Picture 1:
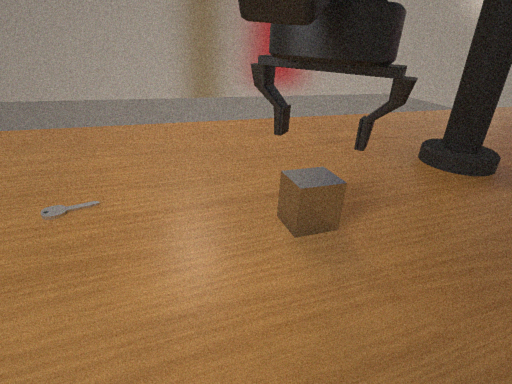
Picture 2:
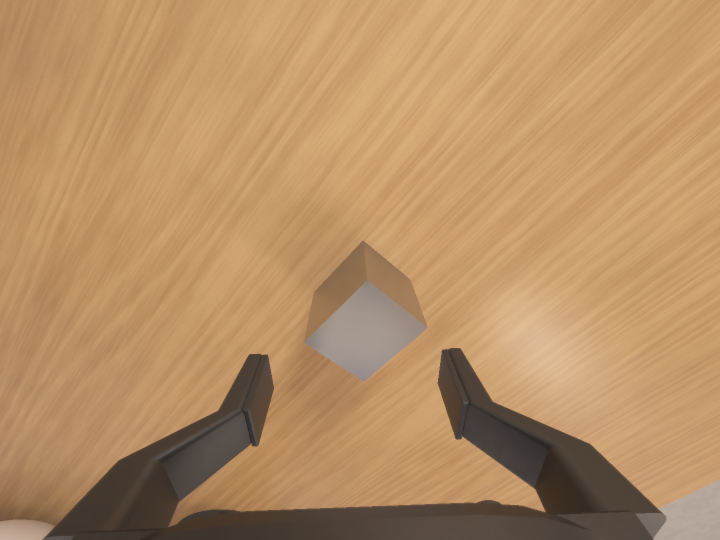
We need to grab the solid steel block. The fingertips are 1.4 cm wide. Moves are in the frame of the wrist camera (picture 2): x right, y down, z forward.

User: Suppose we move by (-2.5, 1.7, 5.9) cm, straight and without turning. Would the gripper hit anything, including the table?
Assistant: Yes.

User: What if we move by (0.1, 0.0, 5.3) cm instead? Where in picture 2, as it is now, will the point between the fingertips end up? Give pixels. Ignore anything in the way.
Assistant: (358, 334)

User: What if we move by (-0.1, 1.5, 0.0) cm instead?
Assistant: (351, 419)

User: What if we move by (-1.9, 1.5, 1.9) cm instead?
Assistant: (305, 393)

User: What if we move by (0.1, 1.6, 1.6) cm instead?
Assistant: (360, 399)

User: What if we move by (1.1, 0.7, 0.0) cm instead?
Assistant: (393, 391)
